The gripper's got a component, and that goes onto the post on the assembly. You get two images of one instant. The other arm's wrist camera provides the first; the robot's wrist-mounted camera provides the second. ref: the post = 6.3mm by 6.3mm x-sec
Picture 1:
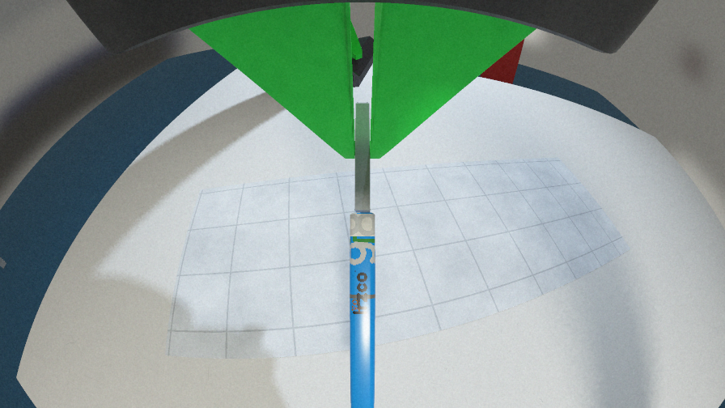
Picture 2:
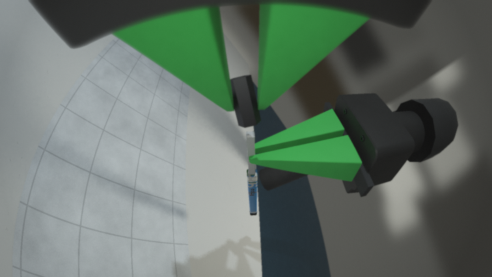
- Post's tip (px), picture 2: (250, 133)
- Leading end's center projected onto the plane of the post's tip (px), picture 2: (250, 140)

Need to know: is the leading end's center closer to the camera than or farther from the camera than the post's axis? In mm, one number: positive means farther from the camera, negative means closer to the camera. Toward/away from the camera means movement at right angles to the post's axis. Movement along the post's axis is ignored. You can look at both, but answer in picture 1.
0
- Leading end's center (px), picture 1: (346, 78)

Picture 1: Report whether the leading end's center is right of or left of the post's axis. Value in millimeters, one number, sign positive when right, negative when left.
-8

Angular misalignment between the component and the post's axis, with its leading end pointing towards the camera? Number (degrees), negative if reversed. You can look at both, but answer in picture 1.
10

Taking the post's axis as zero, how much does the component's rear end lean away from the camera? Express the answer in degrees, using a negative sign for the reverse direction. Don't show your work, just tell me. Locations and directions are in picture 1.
10
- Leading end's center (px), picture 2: (249, 123)
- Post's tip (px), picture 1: (362, 104)
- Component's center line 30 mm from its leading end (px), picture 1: (367, 47)

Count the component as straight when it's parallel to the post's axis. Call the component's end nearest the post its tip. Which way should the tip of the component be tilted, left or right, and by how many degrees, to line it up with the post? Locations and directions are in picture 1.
Right, 21 degrees

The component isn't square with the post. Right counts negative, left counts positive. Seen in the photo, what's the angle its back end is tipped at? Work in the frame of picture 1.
-21°
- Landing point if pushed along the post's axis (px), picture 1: (345, 104)
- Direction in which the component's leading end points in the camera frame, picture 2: [0.22, 0.89, 0.40]
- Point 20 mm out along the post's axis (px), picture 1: (362, 72)

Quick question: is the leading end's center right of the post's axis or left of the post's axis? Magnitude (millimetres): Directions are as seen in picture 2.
0 mm
